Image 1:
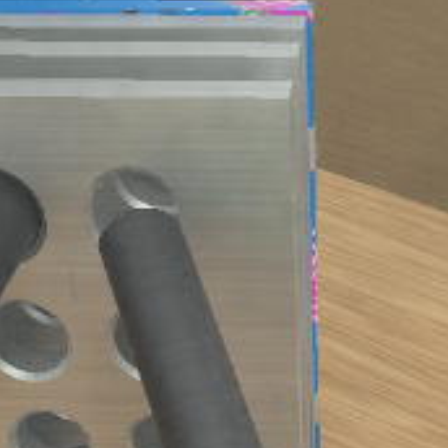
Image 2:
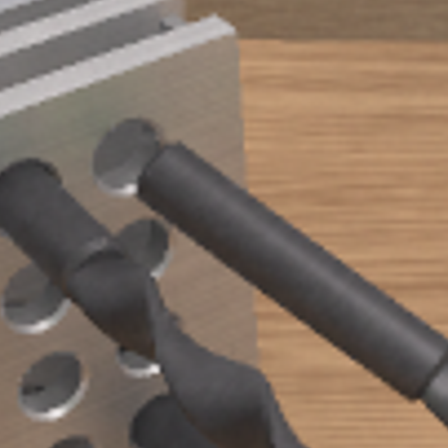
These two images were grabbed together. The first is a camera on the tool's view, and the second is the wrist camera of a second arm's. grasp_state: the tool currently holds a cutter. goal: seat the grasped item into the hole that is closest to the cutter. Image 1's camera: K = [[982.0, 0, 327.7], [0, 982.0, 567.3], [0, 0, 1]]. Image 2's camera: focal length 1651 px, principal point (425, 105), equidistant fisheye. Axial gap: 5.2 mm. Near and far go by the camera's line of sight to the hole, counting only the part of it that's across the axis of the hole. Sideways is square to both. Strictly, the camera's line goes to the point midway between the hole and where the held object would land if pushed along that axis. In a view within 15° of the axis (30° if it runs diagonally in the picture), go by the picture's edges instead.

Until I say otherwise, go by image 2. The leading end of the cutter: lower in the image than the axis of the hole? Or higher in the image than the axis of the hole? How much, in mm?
higher, 1.4 mm
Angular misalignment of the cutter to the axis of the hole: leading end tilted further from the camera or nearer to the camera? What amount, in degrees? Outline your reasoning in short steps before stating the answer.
If it were straight, the cutter would be seen about 42° from end-on
It's seen about 75° from end-on
Its back end leans 75 - 42 = 33° further from the camera, so its leading end points nearer to the camera
Answer: nearer, 33°
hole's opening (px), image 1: (134, 218)
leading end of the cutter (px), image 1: (138, 233)
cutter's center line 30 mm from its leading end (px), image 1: (202, 418)
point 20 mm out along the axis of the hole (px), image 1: (104, 287)
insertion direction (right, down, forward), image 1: [0.04, -0.69, 0.73]
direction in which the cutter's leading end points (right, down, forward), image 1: [-0.33, -0.88, 0.34]
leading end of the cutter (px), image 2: (153, 166)
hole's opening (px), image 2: (129, 157)
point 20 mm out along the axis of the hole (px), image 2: (194, 213)
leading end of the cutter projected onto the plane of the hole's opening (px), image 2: (137, 152)
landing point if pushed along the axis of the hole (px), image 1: (145, 216)
